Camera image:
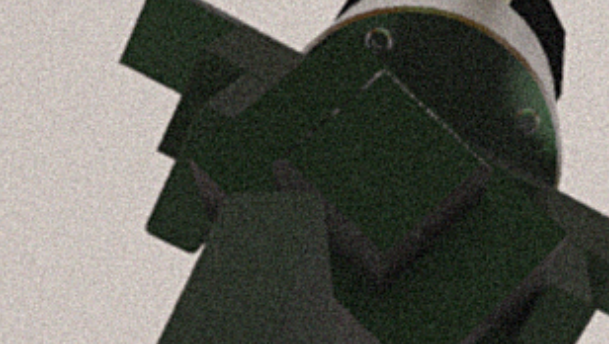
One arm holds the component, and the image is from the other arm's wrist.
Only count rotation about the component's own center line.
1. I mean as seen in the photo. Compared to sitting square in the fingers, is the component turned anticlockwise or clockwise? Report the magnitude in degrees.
20° clockwise

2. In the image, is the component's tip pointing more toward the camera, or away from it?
Toward

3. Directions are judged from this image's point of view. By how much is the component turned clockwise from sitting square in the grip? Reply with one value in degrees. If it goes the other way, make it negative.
20
